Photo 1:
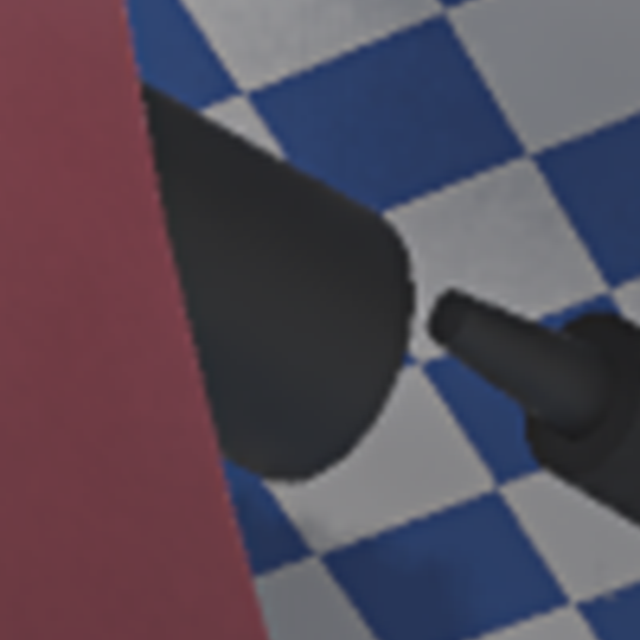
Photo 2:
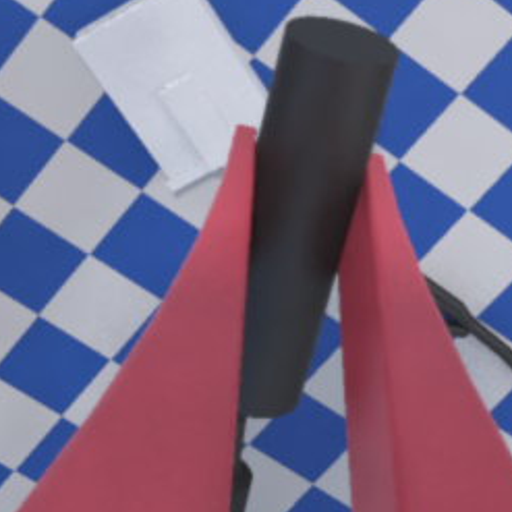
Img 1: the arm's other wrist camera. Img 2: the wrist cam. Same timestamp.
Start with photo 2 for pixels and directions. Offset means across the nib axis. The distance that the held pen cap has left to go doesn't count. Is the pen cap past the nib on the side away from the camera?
No
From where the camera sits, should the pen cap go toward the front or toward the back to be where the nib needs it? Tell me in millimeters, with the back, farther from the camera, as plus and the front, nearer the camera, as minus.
+6.8 mm
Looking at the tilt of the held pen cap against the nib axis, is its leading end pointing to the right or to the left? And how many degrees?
0°
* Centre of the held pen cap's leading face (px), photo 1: [323, 345]
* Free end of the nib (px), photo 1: [446, 316]
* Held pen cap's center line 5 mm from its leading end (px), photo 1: [249, 304]
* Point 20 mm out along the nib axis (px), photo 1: [161, 158]
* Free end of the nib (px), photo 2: [236, 415]
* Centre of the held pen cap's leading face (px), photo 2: [249, 387]
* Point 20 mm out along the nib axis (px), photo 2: [267, 298]
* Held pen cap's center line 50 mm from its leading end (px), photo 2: [339, 52]
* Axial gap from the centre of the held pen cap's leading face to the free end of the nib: 10.0 mm
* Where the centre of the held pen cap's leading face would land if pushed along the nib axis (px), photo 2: [233, 445]
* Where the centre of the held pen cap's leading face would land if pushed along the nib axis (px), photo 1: [468, 423]
